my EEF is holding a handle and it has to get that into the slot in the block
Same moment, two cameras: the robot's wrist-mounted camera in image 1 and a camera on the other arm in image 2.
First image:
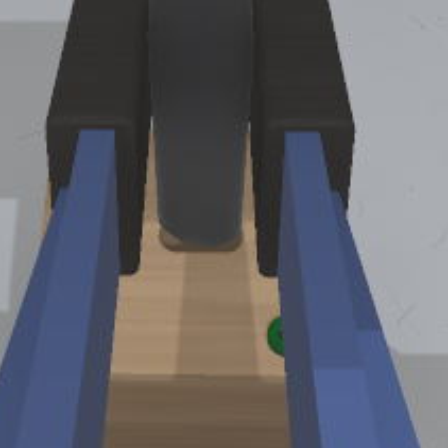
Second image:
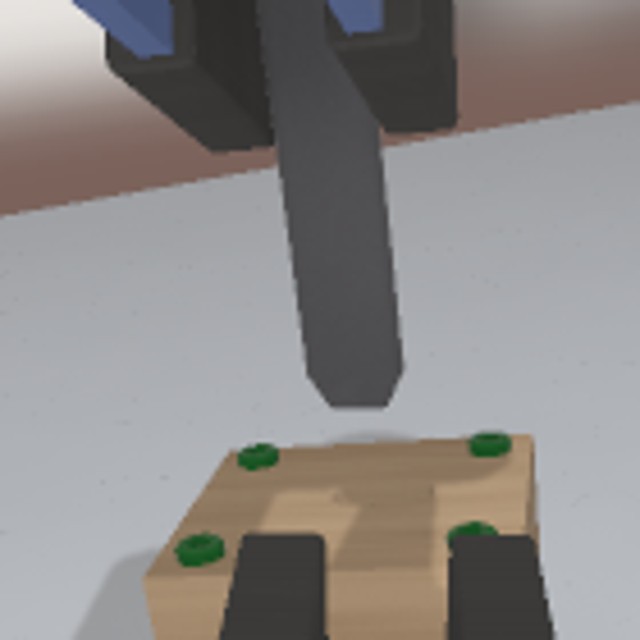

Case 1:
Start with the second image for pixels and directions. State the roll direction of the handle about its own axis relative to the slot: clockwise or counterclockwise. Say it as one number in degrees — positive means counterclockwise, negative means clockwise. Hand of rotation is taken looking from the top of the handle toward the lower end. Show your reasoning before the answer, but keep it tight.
Across its lower end, its midline runs from [331, 406] to [387, 406]
Matched to the slot, that would run from [330, 408] to [388, 404]
So it's rolled about 10° clockwise
Answer: -10

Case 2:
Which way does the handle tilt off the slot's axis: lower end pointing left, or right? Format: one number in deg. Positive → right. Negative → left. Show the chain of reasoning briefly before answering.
Lower end at [359, 406]
30 mm back along its center line: [326, 130]
If it were straight, that would be at [326, 130]
The difference has a component of 0.5 px left
At about 9.61 px/mm, that's 0.5 / 9.61 = 0.1 mm
Its top leans asin(0.1 / 30) = 0° that way
Answer: 0

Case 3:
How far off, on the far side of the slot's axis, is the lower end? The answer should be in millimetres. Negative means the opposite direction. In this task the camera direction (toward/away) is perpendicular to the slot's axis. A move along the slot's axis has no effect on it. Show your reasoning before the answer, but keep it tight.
The second image: lower end at [359, 406], slot at [383, 494]
The first image: lower end at [199, 236], slot at [201, 235]
Let g be the gap along the axis, d the offset away from the second image's camera, and s the offset to the right in the second image
s ≈ -1.6 mm
In the second image it looks 10.3 mm out along the axis: 0.93 g + 0.37 d = 10.3
In the first image it looks -0.1 mm out along the axis: 0.47 g + 0.87 d + 0.17 s = -0.1
Solving: g = 14.0 mm, d = -7.4 mm
Answer: -7.4

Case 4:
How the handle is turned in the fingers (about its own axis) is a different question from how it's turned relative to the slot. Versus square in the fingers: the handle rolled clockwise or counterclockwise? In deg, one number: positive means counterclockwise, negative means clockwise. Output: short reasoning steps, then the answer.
Across its lower end, its midline runs from [331, 406] to [387, 406]
Square in the fingers, that would run from [330, 408] to [388, 404]
So it's rolled about 10° clockwise
Answer: -10

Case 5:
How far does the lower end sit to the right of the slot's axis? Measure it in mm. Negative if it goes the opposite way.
-1.6

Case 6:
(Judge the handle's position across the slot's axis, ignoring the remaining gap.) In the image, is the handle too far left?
Yes

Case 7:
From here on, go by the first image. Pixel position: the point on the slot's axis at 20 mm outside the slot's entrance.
[201, 167]

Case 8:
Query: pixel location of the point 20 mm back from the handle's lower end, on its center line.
[199, 160]

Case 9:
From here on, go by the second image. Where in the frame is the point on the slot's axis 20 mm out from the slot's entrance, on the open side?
[365, 336]

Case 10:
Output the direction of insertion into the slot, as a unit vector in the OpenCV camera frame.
[0.11, 0.89, 0.44]

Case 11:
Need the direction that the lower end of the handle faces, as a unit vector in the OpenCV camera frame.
[0.11, 0.89, 0.44]

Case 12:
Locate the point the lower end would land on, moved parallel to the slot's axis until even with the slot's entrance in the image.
[372, 519]

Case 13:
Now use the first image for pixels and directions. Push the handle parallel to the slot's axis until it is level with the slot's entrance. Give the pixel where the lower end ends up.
[199, 281]
